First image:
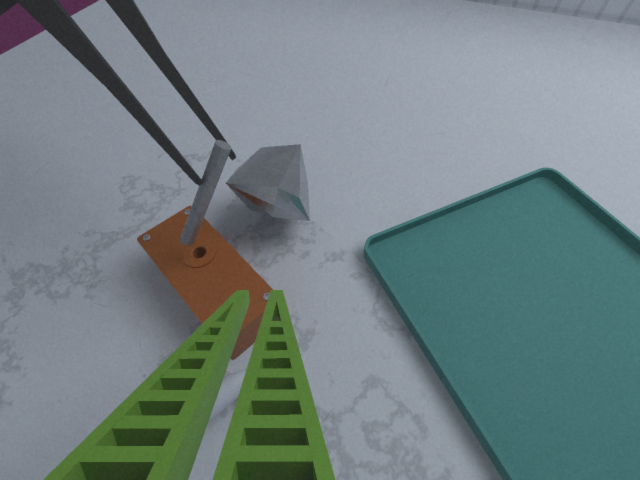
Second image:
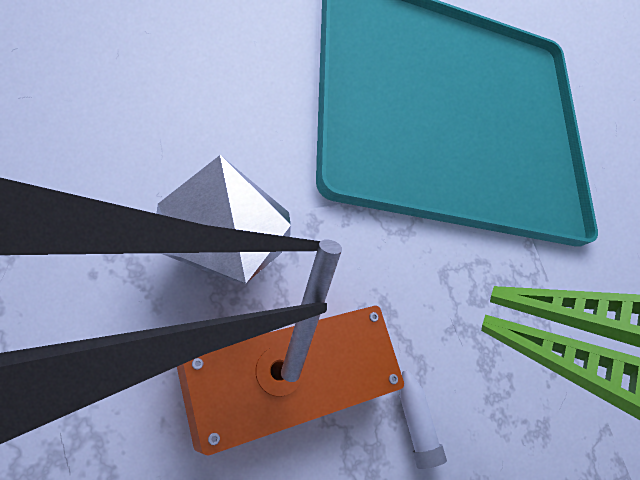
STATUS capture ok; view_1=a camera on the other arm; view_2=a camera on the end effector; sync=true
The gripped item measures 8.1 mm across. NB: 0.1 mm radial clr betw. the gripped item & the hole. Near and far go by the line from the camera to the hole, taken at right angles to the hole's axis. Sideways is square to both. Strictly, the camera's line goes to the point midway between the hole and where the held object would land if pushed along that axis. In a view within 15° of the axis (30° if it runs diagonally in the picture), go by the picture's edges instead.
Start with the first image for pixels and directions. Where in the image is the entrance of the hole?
(198, 252)

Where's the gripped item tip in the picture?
(186, 241)

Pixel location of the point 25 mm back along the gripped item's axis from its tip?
(199, 208)

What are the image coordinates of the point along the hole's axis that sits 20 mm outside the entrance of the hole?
(188, 233)

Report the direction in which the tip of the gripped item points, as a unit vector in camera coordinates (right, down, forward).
[-0.47, 0.71, 0.52]

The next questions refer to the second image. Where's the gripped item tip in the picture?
(290, 374)

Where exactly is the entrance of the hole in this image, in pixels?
(280, 370)

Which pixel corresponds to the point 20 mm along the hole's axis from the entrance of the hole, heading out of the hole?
(293, 366)

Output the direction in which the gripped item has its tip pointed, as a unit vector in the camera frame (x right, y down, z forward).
[-0.24, 0.81, 0.54]

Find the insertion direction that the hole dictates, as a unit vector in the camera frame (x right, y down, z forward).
[-0.35, 0.33, 0.88]

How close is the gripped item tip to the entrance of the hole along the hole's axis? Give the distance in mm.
14.7 mm

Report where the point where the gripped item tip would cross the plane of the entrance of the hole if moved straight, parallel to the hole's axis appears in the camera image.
(280, 377)

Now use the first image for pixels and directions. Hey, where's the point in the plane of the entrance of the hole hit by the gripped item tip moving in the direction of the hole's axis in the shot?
(194, 254)

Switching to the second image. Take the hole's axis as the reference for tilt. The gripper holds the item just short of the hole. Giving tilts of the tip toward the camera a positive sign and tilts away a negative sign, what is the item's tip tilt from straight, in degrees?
+10°

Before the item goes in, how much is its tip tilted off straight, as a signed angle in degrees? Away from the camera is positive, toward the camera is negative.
-10°

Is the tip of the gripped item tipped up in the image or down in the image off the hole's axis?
down

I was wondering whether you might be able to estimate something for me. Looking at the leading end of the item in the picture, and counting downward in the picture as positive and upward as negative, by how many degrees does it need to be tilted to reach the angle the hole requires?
-33°
